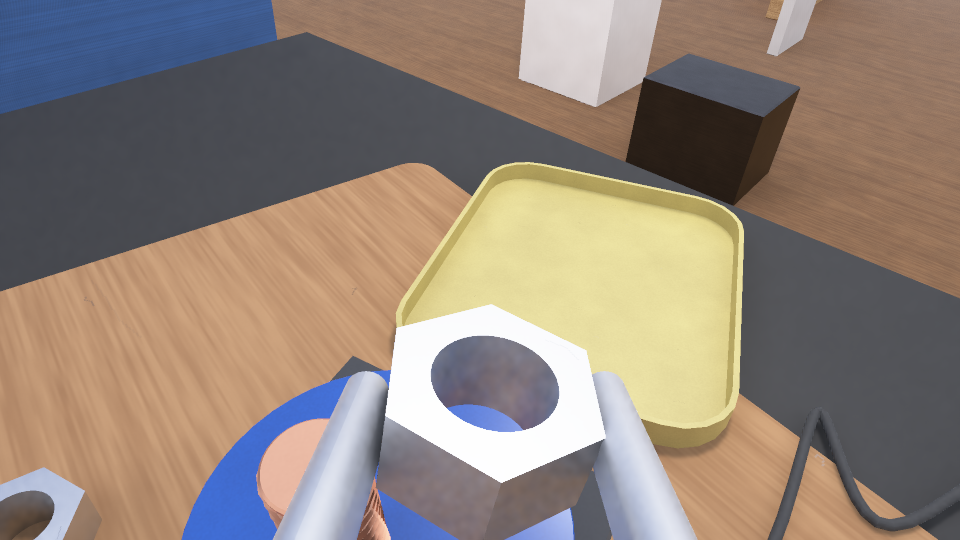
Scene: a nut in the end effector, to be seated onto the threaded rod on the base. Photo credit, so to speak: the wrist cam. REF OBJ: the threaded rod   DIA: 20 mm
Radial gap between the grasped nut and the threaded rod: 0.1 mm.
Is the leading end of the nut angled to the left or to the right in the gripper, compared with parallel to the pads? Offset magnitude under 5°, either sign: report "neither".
Left
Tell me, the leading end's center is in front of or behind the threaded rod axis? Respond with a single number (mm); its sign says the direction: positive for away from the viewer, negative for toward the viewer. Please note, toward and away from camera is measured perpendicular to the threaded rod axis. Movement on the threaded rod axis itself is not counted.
-8
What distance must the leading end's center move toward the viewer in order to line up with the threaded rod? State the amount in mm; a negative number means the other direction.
-8
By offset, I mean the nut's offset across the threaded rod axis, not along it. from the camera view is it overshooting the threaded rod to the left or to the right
to the right
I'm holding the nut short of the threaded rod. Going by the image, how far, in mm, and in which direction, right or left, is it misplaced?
28 mm, right
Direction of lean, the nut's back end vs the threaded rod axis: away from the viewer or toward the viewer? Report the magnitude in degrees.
5.1° away
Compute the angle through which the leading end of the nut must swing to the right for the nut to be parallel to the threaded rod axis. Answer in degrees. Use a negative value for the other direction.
12.3
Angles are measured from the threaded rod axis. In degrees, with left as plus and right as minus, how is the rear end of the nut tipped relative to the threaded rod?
-12.3°
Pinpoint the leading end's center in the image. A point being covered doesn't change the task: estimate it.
(476, 450)
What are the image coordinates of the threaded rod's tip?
(312, 463)
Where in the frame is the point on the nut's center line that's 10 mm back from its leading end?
(487, 410)
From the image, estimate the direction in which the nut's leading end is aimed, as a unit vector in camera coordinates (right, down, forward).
[-0.18, 0.80, 0.58]
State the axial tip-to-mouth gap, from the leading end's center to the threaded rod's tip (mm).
5
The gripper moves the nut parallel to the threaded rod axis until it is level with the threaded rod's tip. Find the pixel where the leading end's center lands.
(476, 466)
